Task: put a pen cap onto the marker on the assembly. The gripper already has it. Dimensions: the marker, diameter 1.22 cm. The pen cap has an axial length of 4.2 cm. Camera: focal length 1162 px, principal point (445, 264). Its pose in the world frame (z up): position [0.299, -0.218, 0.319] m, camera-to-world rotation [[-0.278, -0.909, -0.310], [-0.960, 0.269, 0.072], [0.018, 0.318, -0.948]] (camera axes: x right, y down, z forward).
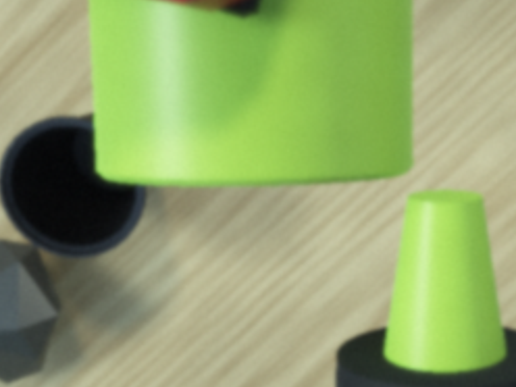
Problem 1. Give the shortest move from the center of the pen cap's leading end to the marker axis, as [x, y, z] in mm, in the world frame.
[-2.5, -8.7, 0.2]
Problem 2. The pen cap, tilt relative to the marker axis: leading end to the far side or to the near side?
Near side
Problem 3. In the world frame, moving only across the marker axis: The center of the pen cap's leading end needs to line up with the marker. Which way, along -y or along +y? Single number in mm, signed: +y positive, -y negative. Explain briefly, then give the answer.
Move right ≈ 9.0 mm, along [-0.28, -0.96, -0.06]
Move to the far side ≈ -0.8 mm, along [-0.07, 0.08, -0.99]
y: 9.0 × -0.96 + -0.8 × 0.08 = -8.7 mm
Answer: -8.7
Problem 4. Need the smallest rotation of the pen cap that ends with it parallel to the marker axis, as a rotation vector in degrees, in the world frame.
[-1, -4, 0]
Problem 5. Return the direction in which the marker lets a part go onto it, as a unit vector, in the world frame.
[-0.96, 0.28, 0.09]
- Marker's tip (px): (445, 196)
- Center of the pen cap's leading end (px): (258, 173)
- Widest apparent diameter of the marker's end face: 75 px
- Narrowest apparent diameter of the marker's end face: 13 px
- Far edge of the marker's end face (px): (442, 189)
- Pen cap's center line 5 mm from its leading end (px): (255, 68)
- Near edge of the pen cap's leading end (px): (245, 186)
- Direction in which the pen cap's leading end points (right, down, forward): [0.00, 0.99, 0.16]
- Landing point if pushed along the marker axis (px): (259, 196)
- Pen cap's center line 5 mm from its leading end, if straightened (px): (254, 69)
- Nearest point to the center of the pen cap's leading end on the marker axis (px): (445, 173)
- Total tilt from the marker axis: 4°
